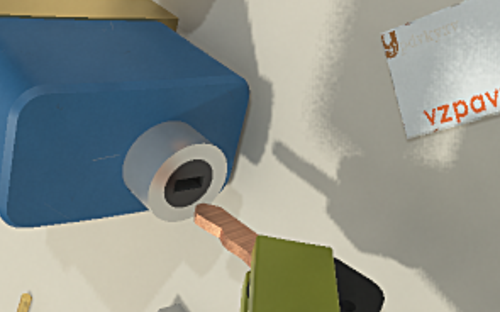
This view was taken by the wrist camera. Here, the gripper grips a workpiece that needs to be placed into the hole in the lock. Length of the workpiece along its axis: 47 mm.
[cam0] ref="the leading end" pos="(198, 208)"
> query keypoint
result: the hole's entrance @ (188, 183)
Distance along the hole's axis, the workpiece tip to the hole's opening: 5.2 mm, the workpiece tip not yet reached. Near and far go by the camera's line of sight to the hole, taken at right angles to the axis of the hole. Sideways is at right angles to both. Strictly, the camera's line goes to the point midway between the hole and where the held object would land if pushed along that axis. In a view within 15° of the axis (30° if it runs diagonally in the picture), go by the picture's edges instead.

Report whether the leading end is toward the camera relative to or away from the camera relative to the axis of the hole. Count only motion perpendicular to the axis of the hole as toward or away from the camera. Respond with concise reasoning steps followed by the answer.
Leading end at (198, 208), hole at (188, 183)
Gap along the axis ≈ 5.2 mm
Pushed straight in, it lands at (185, 196)
Its miss has a component of 6.7 px away from the camera
Scale that way ≈ 2.82 px/mm
Offset = 6.7 / 2.82 = 2.4 mm
Answer: Away
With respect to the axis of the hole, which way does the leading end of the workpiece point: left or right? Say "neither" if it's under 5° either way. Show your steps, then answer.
Leading end at (198, 208)
10 mm back along its center line: (228, 231)
If it were straight, that would be at (225, 232)
The difference has a component of 2.5 px right
At about 4.49 px/mm, that's 2.5 / 4.49 = 0.6 mm
Its rear end leans asin(0.6 / 10) = 3° that way, so its leading end points left
Answer: neither
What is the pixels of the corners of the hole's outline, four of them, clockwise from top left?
(175, 180), (204, 175), (201, 187), (173, 192)
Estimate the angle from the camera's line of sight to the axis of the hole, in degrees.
49
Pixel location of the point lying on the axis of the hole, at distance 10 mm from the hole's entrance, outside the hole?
(214, 206)
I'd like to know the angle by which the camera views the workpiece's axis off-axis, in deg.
55
